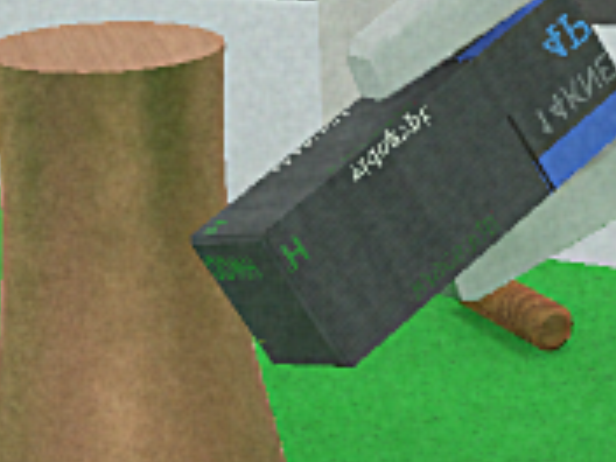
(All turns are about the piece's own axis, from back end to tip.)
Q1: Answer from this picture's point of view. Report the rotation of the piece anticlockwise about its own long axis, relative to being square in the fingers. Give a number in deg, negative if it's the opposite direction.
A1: +12.7
